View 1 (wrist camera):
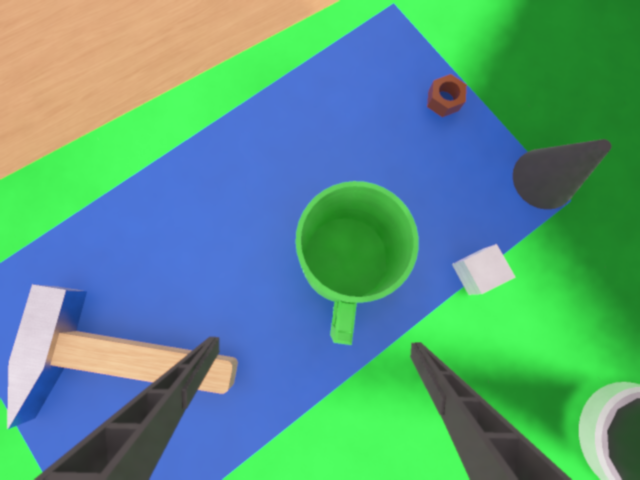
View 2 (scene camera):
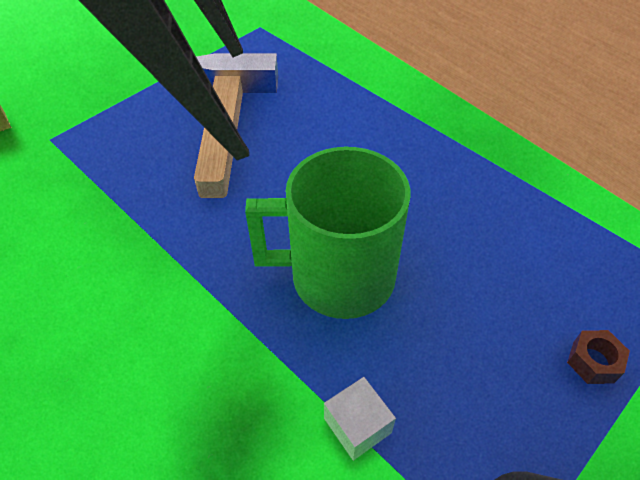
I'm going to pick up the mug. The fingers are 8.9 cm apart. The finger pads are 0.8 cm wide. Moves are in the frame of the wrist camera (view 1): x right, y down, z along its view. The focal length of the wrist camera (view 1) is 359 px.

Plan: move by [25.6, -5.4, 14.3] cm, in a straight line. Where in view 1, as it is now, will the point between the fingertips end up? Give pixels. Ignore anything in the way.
[613, 234]

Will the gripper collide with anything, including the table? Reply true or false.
false
